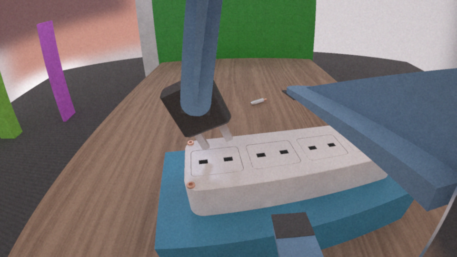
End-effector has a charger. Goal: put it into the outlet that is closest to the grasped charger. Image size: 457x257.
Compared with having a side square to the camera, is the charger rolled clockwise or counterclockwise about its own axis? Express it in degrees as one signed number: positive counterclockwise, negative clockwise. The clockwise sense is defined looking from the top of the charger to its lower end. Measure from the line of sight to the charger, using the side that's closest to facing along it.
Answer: -18
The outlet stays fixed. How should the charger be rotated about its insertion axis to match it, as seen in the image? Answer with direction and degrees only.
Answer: counterclockwise 6 degrees
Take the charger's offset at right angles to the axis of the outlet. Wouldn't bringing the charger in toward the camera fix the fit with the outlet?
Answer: Yes
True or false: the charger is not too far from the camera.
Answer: False
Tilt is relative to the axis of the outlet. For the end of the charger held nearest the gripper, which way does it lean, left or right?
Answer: left
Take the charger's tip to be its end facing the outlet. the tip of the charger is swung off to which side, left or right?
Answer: right
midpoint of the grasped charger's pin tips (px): (218, 144)
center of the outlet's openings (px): (215, 160)
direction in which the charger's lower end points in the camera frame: [0.39, 0.76, 0.52]
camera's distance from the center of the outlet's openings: 19.7 cm
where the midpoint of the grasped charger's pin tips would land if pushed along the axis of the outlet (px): (219, 156)
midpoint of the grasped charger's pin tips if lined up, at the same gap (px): (214, 148)
